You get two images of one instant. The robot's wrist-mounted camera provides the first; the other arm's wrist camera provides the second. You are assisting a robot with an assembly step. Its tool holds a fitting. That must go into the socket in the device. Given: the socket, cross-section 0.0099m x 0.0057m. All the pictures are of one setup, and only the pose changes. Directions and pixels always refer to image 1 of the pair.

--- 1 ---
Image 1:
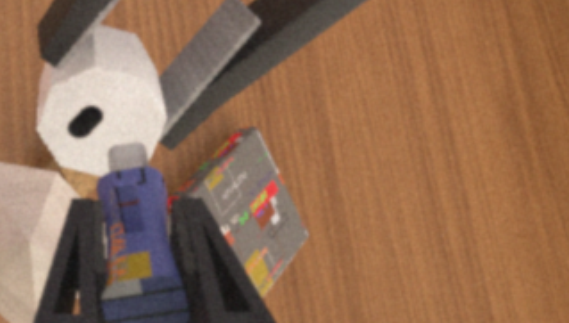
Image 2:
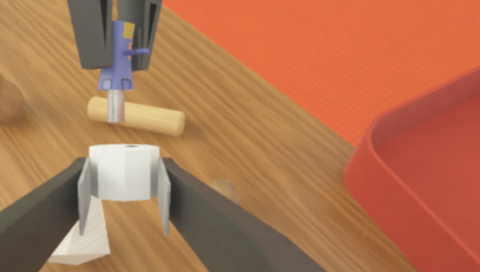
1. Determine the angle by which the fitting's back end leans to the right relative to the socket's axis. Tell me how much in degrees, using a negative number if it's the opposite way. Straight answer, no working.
0
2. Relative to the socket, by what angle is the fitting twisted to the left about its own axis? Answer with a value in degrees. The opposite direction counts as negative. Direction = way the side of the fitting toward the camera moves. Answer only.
-40
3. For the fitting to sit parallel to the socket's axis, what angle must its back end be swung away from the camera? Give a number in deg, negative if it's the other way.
0
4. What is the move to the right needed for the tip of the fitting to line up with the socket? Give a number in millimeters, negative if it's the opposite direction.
-8.7
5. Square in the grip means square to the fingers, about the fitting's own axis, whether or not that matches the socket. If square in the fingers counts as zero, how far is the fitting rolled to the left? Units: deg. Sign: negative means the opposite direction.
11

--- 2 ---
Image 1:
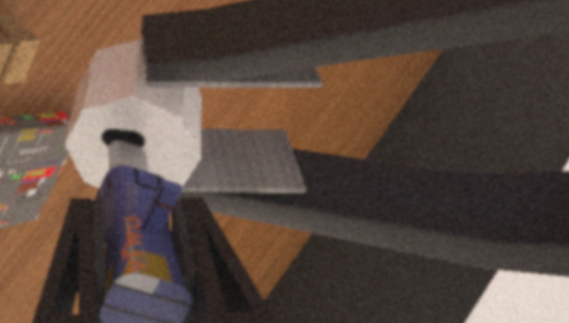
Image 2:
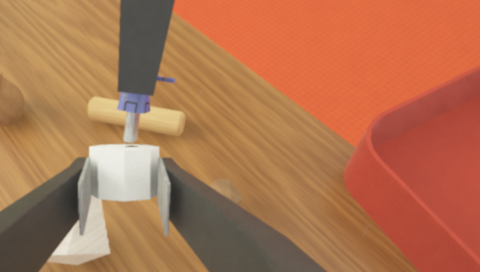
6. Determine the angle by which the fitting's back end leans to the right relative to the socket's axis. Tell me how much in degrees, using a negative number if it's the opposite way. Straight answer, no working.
9
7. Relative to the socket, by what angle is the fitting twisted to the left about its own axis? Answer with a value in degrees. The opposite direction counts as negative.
-20
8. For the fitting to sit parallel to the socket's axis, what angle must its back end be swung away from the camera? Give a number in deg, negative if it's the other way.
7
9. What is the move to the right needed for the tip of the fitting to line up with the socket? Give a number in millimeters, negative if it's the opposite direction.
-1.2
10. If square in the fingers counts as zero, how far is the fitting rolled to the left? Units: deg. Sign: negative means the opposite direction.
-20

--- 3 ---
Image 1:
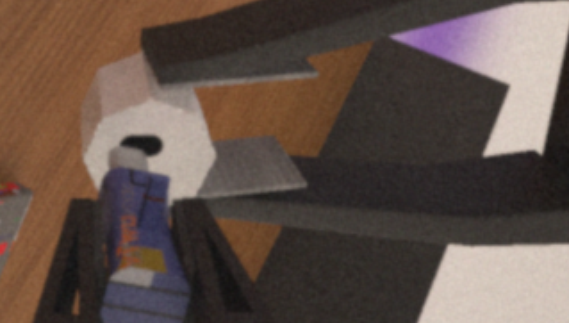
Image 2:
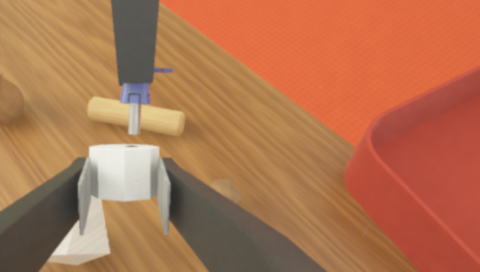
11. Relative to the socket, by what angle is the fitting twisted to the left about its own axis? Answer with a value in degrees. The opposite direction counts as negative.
-12
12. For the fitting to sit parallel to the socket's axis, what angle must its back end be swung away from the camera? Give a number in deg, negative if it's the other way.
2
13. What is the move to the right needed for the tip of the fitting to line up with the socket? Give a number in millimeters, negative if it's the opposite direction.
3.4
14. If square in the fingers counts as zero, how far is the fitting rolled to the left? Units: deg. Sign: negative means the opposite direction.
-12

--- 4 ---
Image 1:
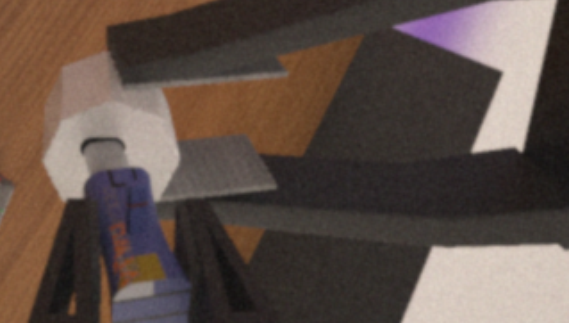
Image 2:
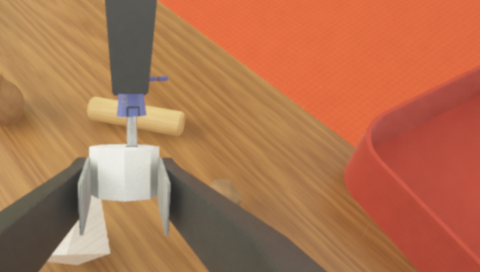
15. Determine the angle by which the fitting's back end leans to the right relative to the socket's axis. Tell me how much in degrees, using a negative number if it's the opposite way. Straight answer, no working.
9
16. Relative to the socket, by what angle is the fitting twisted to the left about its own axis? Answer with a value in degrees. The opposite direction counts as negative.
0
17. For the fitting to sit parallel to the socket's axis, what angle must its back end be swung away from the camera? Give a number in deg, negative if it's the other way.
-3
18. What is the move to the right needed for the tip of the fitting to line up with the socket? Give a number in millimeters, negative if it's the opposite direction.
0.0
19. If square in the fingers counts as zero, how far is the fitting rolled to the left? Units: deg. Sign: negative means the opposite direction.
0
